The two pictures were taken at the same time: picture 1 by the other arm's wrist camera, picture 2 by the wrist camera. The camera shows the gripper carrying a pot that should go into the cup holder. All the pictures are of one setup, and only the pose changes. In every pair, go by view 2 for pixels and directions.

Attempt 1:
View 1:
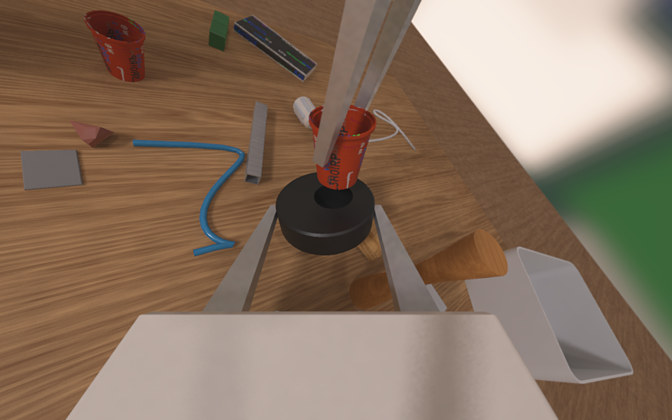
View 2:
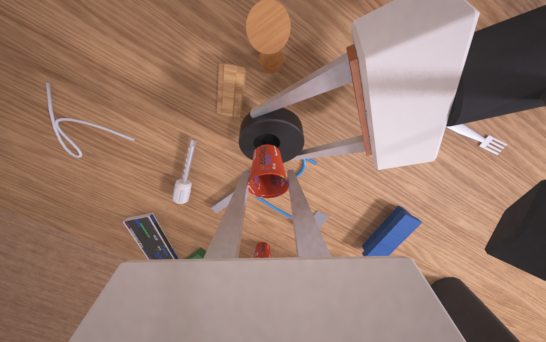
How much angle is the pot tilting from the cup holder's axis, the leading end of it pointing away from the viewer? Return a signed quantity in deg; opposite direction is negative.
6
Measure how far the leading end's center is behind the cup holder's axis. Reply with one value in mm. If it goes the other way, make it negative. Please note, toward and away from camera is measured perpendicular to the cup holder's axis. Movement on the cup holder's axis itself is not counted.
-3.7
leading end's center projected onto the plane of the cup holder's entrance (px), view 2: (266,141)
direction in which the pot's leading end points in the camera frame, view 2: [-0.05, -0.77, 0.64]

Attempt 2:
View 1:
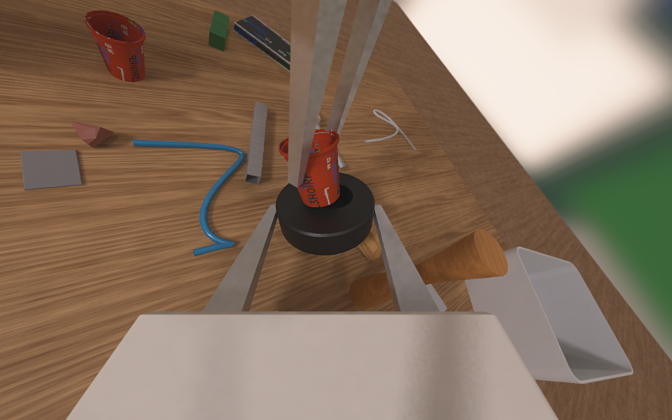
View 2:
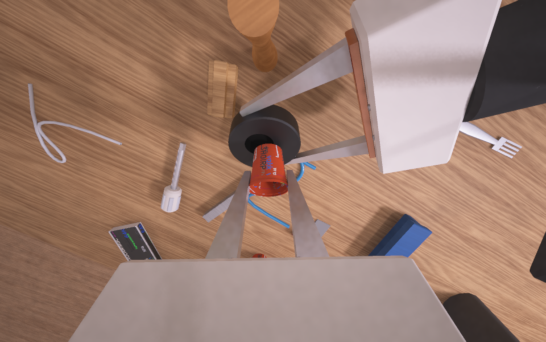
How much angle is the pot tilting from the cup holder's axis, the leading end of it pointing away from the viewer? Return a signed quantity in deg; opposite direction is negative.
-9
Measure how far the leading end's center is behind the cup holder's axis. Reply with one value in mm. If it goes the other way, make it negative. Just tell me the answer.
5.2
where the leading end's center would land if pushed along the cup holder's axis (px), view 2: (268,148)
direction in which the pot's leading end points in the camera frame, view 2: [-0.01, -0.89, 0.46]

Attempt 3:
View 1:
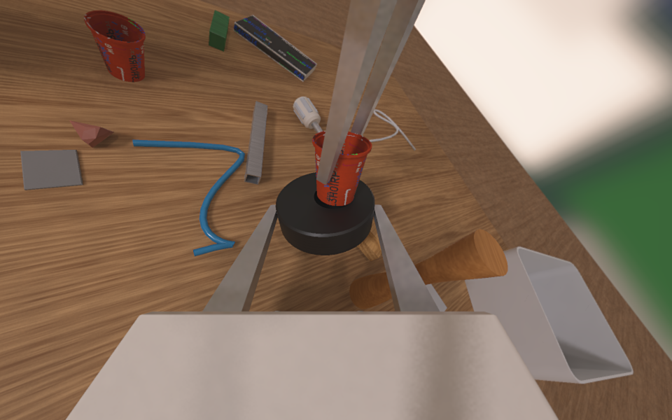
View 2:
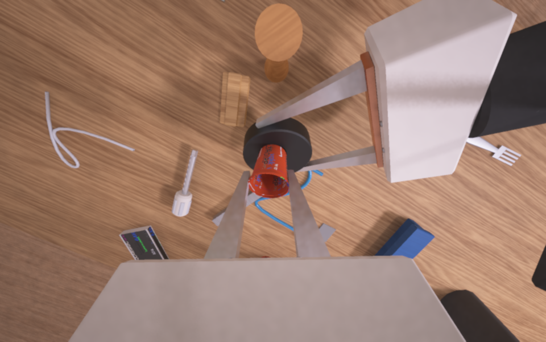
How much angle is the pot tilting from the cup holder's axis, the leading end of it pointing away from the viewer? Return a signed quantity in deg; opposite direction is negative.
4
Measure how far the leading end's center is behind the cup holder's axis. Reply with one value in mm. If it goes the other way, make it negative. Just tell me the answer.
-2.0
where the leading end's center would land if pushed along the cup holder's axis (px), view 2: (272,153)
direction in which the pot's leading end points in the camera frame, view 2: [0.10, -0.76, 0.64]
